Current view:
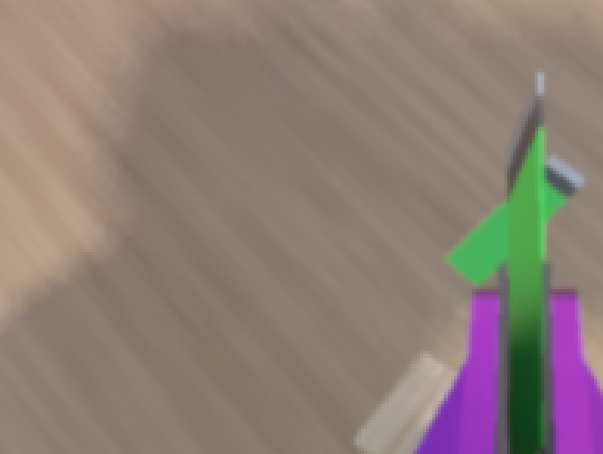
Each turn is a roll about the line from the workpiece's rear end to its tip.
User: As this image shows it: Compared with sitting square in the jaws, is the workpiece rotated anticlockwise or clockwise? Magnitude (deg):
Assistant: 16 degrees clockwise
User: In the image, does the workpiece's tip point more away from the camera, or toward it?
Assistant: away
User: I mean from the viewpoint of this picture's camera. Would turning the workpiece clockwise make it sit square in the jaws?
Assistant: no
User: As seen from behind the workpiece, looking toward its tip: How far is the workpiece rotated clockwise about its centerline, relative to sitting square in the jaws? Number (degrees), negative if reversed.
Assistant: +16
